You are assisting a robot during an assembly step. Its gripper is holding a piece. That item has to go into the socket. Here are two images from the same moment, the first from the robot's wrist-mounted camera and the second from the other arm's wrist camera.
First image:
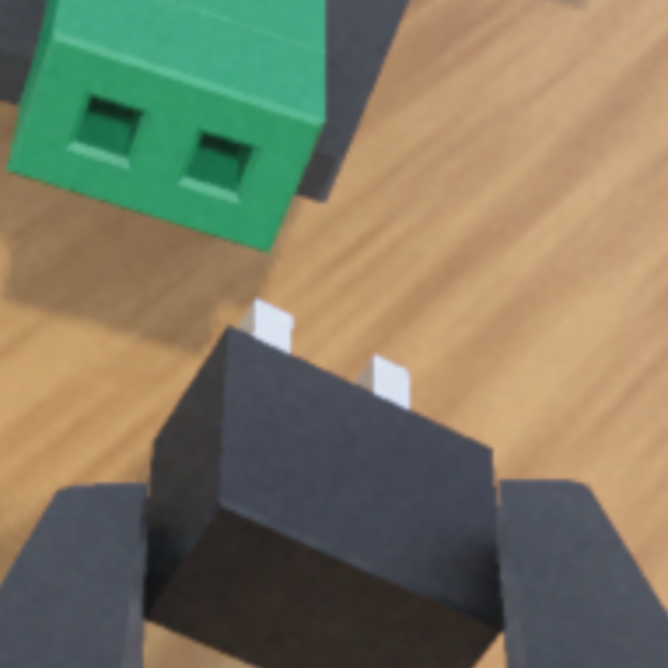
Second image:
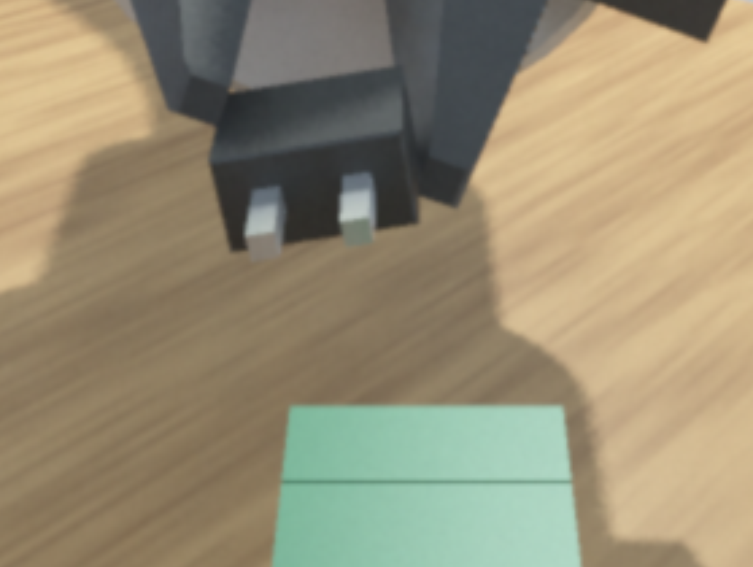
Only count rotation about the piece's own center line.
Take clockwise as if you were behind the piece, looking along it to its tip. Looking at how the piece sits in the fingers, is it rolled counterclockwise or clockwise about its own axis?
clockwise
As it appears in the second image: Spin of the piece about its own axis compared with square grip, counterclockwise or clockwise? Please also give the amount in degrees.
30° counterclockwise
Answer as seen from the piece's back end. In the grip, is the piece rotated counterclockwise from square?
no
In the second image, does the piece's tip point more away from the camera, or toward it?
toward
